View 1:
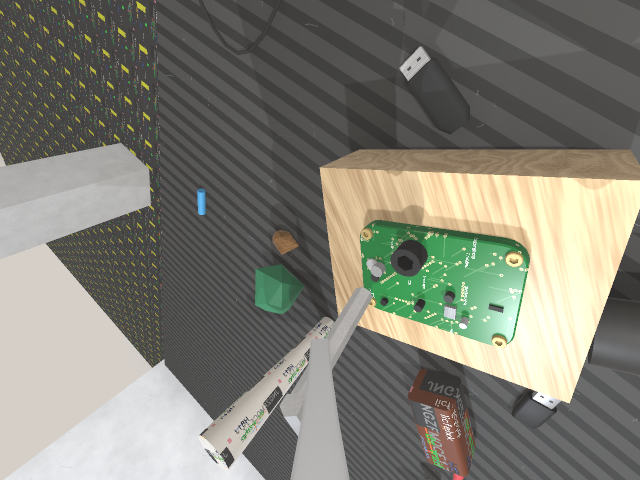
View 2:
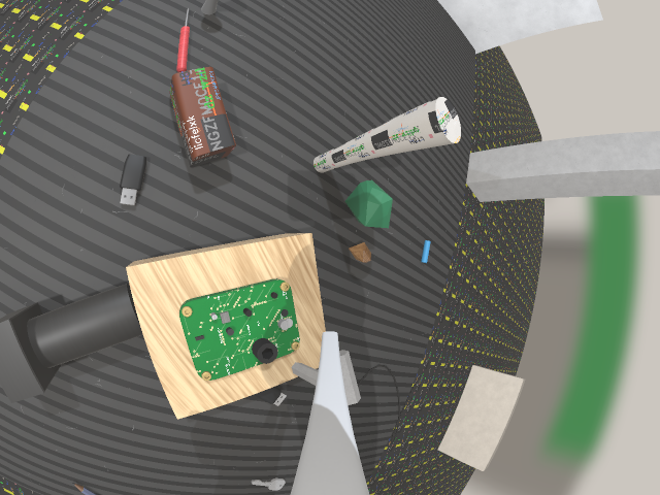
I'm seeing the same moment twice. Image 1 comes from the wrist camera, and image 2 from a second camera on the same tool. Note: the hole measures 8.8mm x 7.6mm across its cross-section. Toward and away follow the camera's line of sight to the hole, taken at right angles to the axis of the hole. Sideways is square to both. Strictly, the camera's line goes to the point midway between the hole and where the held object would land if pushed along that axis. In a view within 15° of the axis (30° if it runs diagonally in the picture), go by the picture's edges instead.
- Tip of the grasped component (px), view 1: [364, 292]
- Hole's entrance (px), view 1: [404, 263]
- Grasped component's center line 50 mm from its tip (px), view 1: [300, 401]
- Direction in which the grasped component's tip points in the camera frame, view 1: [0.51, -0.62, 0.60]
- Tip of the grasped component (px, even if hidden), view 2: [297, 368]
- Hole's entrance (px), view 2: [267, 353]
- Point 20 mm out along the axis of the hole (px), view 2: [280, 365]
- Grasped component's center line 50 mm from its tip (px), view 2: [345, 391]
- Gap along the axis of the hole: 29.1 mm
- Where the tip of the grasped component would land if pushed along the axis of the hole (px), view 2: [276, 350]
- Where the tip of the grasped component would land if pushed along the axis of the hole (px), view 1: [392, 260]

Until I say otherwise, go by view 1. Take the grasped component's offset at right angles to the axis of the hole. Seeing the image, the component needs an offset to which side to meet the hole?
The right

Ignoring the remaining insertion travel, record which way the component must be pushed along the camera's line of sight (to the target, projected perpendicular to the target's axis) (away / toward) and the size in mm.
Toward, 3.3 mm

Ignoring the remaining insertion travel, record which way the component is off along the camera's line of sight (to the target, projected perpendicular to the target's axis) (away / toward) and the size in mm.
Away, 3.3 mm

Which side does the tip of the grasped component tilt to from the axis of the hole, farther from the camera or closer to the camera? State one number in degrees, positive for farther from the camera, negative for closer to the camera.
-10

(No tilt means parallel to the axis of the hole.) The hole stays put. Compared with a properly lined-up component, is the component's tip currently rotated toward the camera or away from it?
The tip is rotated 10° toward the camera.

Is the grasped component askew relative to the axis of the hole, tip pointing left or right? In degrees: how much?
Left, 8 degrees

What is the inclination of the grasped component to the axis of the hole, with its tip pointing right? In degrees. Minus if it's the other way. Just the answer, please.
-8
